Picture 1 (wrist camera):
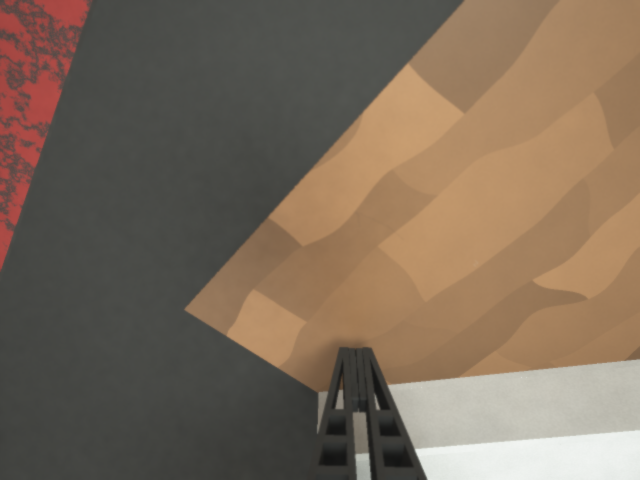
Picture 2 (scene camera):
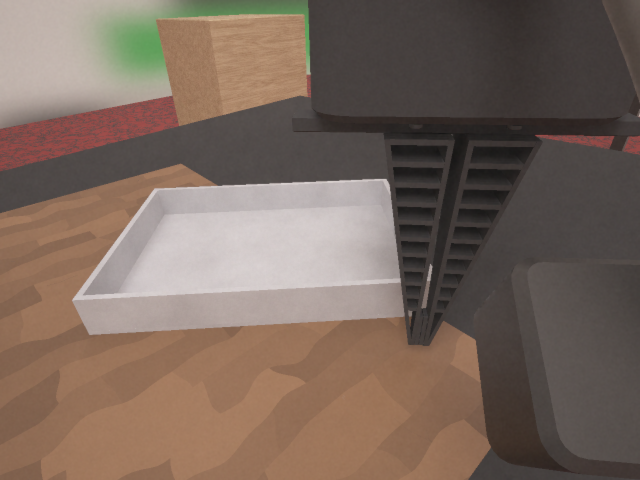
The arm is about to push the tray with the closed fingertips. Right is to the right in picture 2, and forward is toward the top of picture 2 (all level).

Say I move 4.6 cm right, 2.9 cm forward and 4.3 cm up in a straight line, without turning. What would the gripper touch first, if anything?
Nothing
